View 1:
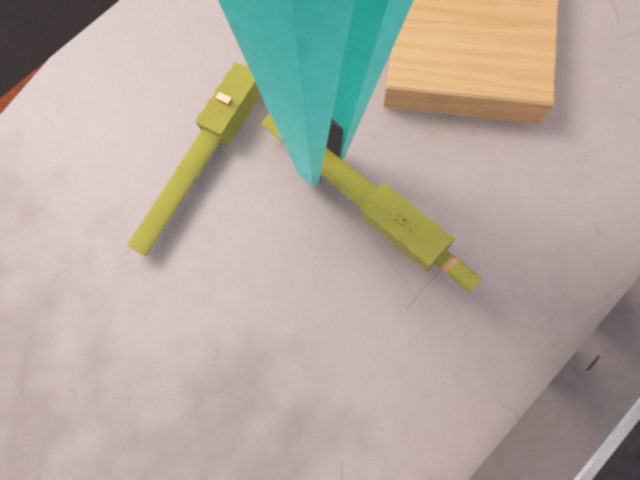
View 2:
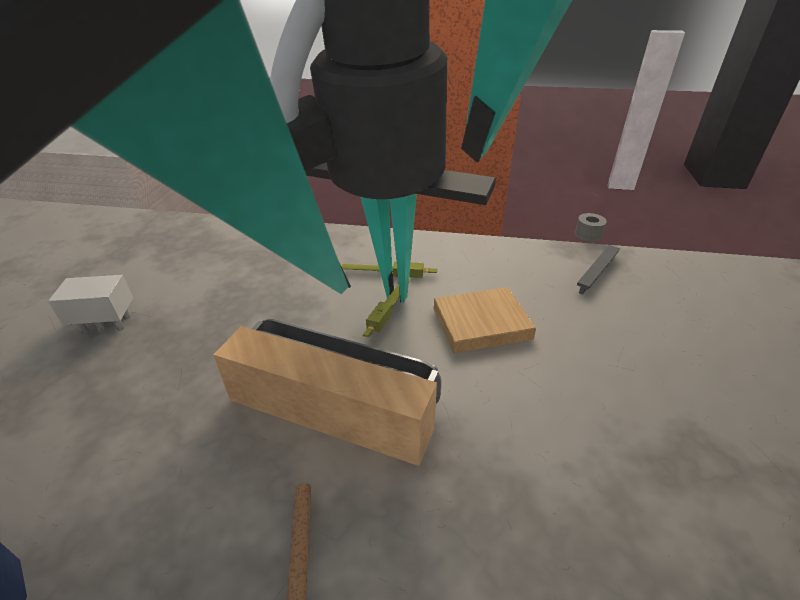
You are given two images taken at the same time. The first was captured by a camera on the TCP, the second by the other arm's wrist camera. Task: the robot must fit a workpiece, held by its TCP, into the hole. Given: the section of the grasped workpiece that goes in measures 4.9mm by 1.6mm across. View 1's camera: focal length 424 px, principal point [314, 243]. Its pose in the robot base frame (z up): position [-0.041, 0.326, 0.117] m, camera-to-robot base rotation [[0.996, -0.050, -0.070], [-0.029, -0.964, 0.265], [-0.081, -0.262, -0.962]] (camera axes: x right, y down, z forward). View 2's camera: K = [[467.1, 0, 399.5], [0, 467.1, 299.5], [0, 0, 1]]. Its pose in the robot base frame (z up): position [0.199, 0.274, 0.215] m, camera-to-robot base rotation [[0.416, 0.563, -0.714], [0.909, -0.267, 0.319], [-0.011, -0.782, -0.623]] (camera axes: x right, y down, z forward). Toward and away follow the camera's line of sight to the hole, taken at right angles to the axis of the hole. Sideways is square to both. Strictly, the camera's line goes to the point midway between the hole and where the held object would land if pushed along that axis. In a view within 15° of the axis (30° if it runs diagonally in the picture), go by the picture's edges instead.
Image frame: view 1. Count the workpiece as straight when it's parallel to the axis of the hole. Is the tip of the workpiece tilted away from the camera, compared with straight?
No

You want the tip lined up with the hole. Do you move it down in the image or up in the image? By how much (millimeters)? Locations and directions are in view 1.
up, 4 mm
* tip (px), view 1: [476, 285]
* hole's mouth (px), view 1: [593, 363]
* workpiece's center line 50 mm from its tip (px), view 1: [329, 166]
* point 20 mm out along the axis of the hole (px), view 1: [519, 301]
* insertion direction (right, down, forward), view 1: [0.71, 0.66, -0.24]
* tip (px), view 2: [365, 335]
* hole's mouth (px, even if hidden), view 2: [349, 367]
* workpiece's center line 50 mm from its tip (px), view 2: [395, 295]
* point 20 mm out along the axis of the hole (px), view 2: [364, 345]
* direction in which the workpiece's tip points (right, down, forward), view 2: [-0.37, 0.52, -0.77]
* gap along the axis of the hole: 29 mm
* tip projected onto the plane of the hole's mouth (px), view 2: [344, 367]
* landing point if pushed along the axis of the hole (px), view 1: [580, 374]

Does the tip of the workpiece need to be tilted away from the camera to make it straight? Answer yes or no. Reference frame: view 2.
yes

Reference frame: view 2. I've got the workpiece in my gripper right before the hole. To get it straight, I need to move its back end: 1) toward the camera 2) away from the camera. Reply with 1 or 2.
1
